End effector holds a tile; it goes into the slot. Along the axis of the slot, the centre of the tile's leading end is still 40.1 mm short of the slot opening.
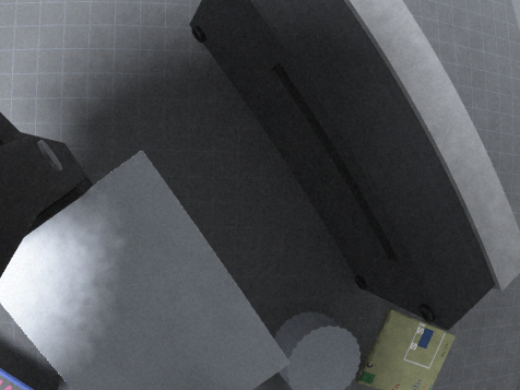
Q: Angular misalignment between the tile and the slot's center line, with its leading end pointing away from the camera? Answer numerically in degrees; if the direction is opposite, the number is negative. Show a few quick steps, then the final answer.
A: If it were straight, the tile would be seen about 86° from end-on
It's seen about 88° from end-on
Its back end leans 88 - 86 = 2° farther from the camera, so its leading end points closer to the camera
So: -2
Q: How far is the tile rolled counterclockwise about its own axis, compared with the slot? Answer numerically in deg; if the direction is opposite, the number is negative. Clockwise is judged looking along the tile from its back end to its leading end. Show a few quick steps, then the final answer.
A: Across its leading end, its midline runs from (141, 150) to (286, 358)
Matched to the slot, that would run from (141, 150) to (287, 359)
So it's rolled about 2° clockwise
So: -2
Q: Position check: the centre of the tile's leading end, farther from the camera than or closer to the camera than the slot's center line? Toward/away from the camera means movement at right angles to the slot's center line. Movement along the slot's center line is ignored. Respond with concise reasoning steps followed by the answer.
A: Leading end at (220, 261), slot at (340, 167)
Gap along the axis ≈ 40.1 mm
Pushed straight in, it lands at (352, 161)
Its miss has a component of 13.8 px closer to the camera
Scale that way ≈ 1.5 px/mm
Offset = 13.8 / 1.5 = 9.2 mm
So: closer
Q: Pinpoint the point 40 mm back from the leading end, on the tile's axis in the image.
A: (79, 358)
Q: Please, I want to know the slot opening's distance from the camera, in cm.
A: 13.0 cm
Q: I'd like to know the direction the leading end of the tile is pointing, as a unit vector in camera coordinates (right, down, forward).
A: [0.81, -0.58, -0.06]
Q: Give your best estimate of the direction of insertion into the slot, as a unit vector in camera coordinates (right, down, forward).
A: [0.81, -0.58, -0.02]
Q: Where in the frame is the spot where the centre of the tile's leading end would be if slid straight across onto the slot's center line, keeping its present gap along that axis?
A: (216, 260)
